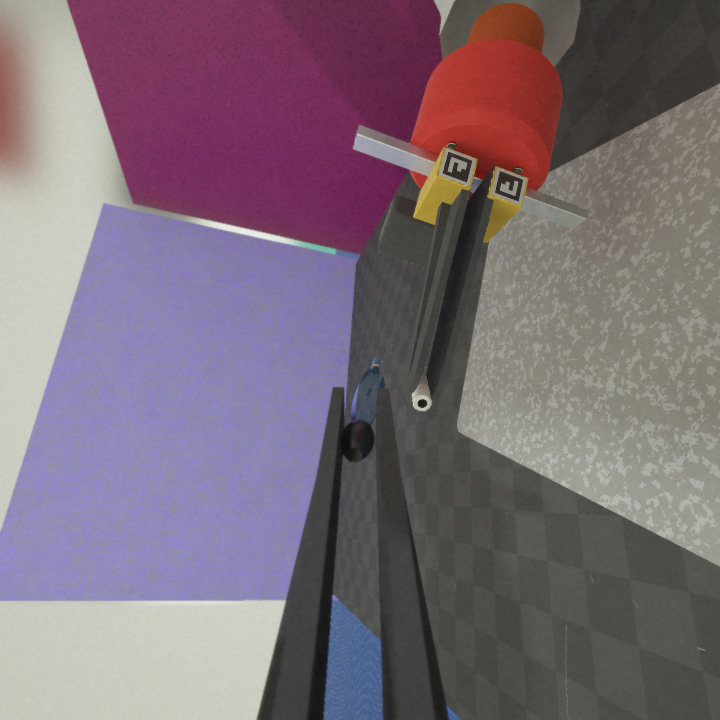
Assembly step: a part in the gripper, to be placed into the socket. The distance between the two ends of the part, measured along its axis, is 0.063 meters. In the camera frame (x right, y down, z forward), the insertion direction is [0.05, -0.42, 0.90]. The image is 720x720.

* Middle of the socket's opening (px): [422, 403]
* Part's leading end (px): [377, 360]
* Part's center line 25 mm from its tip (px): [370, 388]
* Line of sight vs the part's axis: 23°
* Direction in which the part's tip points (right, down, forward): [0.14, -0.38, 0.91]
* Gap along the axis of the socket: 3.3 mm
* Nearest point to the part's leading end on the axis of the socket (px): [423, 407]
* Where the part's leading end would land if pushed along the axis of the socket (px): [378, 357]
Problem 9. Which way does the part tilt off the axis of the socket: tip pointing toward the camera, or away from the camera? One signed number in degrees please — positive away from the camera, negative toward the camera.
3
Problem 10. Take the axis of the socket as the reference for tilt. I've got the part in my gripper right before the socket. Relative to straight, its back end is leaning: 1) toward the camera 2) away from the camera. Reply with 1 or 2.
1
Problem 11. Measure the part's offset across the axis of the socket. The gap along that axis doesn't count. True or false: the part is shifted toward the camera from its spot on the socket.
True
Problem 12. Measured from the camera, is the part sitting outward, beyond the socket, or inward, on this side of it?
Inward
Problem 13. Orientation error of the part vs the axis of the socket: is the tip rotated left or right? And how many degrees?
5° right
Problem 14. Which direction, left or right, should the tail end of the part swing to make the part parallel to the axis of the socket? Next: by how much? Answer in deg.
5° right
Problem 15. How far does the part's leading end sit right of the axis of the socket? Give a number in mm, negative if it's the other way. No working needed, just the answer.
-16.8
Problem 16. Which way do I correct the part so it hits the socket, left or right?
right
